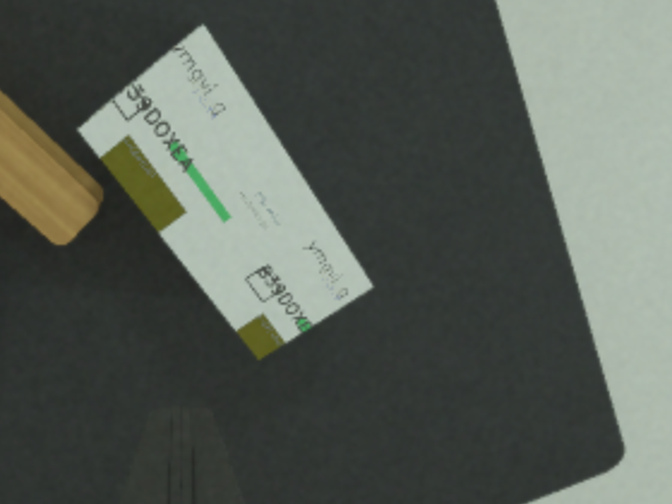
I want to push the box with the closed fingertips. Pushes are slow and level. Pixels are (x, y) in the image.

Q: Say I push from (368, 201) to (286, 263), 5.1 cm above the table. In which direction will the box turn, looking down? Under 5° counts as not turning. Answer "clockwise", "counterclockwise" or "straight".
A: clockwise
